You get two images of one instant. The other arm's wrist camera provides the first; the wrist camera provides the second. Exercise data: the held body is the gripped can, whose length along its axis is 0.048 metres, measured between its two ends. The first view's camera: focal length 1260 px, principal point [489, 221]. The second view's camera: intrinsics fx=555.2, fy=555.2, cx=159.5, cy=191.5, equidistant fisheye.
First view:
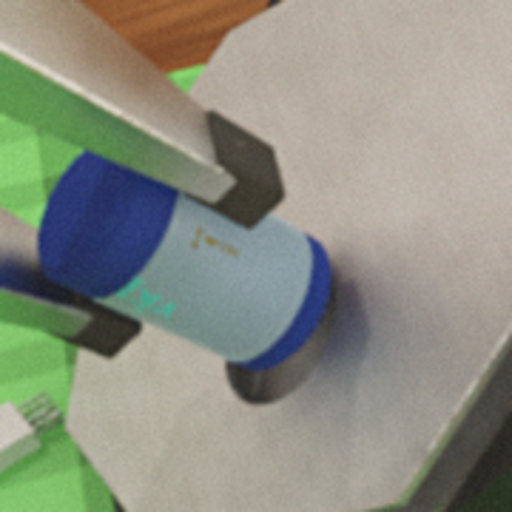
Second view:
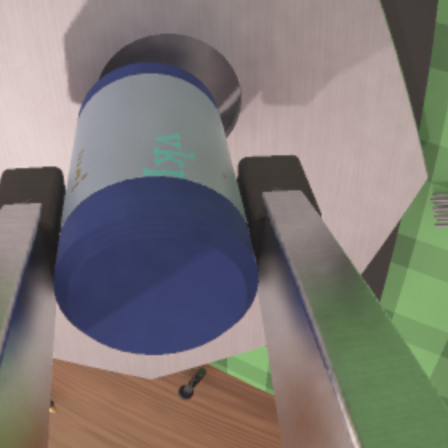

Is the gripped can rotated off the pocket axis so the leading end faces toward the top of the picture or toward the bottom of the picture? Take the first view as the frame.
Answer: up

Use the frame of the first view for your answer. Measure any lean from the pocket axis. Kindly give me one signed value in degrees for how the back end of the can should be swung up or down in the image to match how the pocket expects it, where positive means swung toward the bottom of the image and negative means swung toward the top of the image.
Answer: -2°

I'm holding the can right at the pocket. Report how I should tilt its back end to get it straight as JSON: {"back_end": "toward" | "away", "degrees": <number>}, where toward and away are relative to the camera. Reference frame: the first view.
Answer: {"back_end": "toward", "degrees": 3}

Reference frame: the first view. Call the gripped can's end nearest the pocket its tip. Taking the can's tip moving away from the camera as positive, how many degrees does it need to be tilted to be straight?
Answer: 3°

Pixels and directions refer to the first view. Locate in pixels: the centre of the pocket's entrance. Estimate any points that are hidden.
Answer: [279, 333]

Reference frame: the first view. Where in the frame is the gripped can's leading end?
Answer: [286, 305]

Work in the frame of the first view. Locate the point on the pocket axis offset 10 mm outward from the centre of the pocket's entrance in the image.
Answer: [242, 314]

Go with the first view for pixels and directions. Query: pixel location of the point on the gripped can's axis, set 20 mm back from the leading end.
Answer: [206, 265]

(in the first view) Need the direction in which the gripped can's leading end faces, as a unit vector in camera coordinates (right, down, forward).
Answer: [0.63, 0.42, 0.65]

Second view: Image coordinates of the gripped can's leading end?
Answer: [148, 121]

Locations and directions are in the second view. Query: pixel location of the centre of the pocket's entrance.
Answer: [168, 102]

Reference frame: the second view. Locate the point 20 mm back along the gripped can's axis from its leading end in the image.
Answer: [151, 180]

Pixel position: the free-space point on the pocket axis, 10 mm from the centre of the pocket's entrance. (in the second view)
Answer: [168, 127]

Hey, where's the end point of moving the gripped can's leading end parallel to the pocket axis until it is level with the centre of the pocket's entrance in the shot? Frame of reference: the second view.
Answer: [148, 119]

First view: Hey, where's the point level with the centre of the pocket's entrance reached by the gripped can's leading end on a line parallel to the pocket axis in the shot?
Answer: [290, 307]

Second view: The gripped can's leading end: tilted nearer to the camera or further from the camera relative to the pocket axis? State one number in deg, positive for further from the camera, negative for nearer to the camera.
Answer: -2

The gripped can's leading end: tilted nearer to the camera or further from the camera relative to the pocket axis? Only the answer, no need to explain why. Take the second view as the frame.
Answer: nearer
